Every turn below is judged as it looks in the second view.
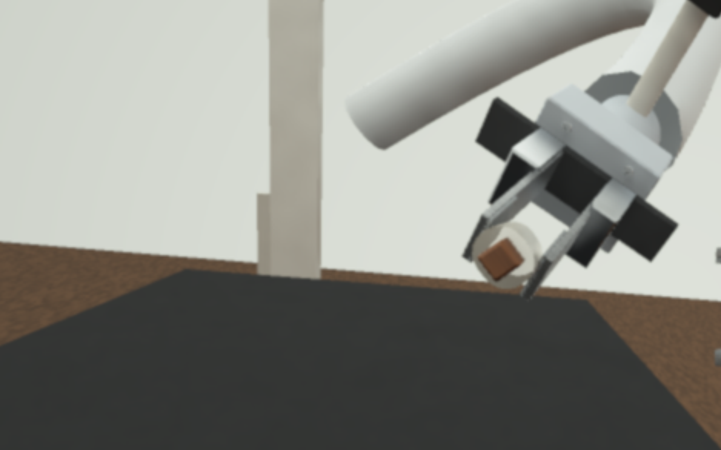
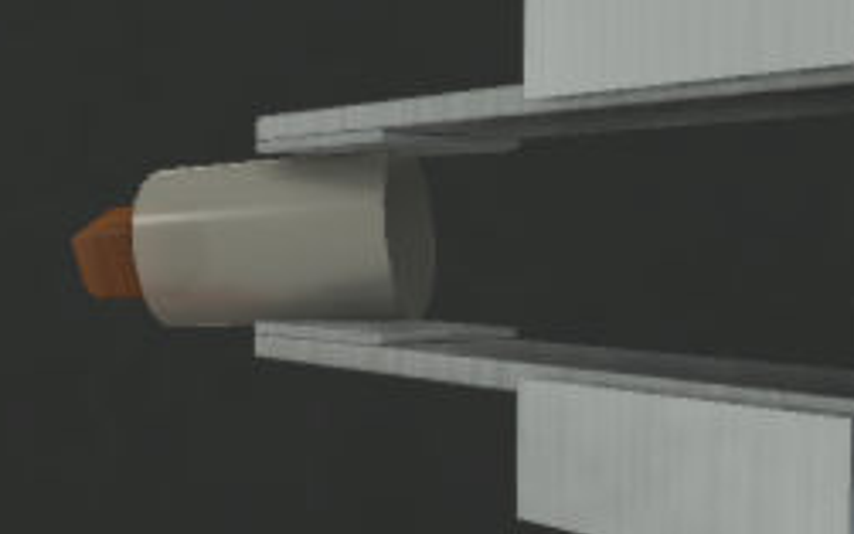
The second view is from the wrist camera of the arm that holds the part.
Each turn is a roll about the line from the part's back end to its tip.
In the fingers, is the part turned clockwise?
no
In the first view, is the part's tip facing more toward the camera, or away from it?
toward
